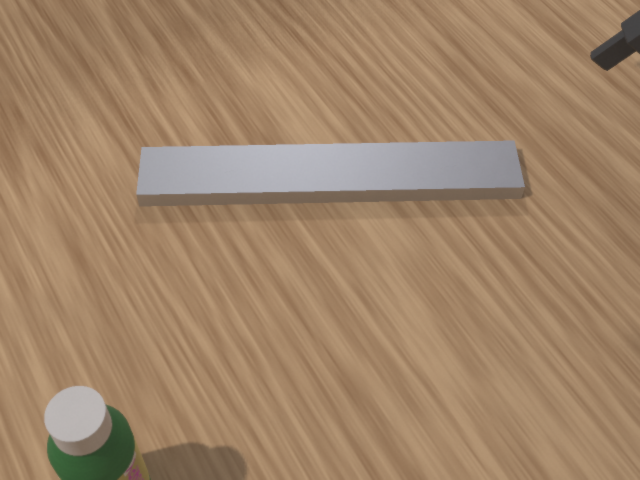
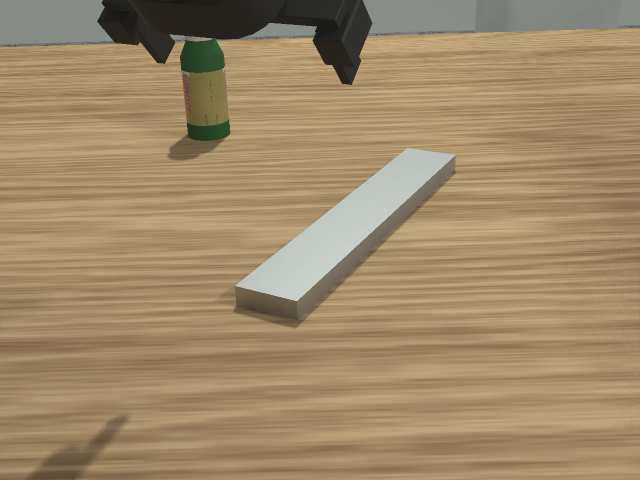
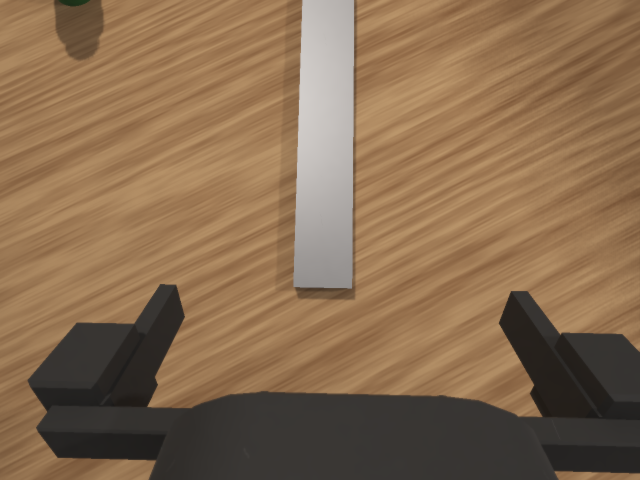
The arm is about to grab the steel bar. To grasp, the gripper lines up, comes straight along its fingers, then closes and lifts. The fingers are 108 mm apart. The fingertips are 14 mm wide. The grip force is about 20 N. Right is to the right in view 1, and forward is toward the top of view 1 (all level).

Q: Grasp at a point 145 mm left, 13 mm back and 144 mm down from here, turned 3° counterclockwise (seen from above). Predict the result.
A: It's held firmly, and lifts cleanly.
